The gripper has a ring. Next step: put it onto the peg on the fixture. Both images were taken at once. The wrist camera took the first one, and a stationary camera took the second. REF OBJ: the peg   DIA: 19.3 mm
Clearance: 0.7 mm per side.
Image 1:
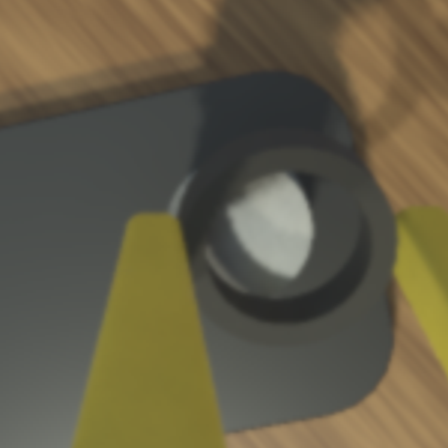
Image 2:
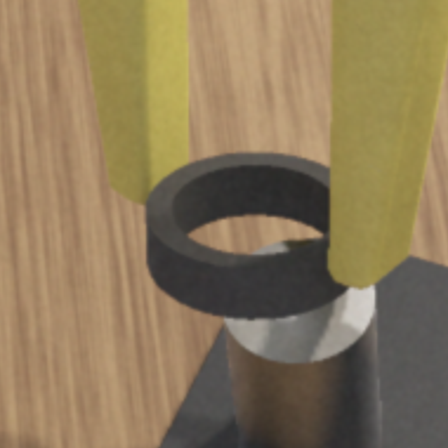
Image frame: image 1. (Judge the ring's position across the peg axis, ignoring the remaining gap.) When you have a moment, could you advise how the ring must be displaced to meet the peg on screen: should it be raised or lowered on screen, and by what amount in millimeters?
Lowered, 1.0 mm

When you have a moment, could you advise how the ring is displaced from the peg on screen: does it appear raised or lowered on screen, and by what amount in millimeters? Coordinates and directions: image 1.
Raised, 1.0 mm

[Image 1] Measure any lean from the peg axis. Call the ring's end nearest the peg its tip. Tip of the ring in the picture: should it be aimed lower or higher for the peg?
lower

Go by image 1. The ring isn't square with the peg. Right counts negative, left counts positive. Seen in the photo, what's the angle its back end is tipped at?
-9°

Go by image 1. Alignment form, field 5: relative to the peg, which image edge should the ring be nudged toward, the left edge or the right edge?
Left edge
